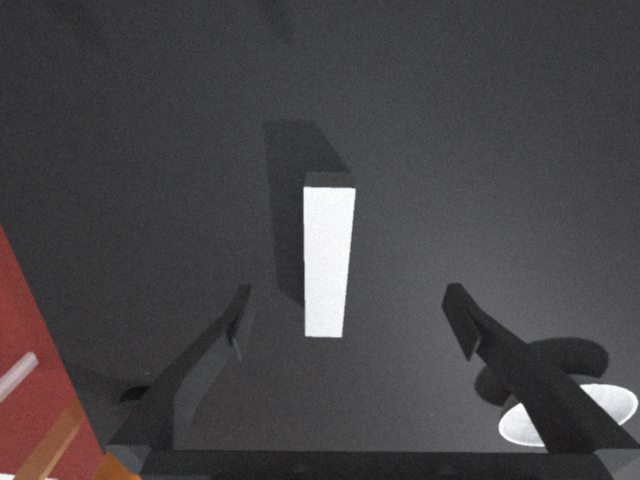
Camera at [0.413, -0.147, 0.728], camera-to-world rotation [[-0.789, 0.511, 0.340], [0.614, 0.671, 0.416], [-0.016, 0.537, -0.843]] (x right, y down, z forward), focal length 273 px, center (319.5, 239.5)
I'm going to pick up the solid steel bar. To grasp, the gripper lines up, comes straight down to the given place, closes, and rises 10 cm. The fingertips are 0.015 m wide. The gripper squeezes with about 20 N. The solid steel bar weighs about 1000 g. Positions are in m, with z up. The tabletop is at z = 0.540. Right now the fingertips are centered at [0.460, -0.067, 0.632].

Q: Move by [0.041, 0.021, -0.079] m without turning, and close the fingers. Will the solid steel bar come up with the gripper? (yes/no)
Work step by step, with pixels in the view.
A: Open fingertips: [258, 264] and [369, 263]
Their height above the table: 0.013 m
Way in: clear.
The fingers overlap it by 0.016 m from their tips.
Width at the pads: 0.031 m
Once gripped, the pads press on it head-on.
Weight: about 1000 g
Center of mass: [325, 263], 0.001 m horizontally from the middle of where it's gripped
The pads can hold that.
Answer: yes

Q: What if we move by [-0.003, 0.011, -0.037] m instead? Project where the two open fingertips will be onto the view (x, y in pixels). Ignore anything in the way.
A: [285, 261] and [434, 259]

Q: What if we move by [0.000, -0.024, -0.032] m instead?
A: [236, 229] and [403, 226]

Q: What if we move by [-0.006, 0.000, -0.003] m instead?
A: [264, 285] and [452, 284]

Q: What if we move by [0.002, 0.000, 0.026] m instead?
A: [237, 343] and [463, 343]
